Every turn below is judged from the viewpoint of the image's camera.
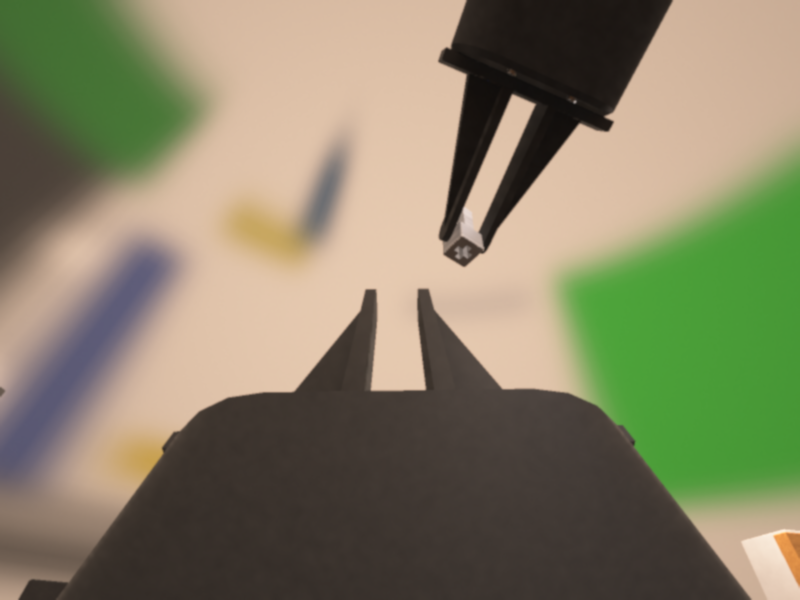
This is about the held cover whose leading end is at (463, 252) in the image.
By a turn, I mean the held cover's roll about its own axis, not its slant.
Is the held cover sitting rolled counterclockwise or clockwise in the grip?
Clockwise
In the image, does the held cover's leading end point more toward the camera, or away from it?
Toward
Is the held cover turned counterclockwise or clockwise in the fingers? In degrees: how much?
Clockwise, 15°
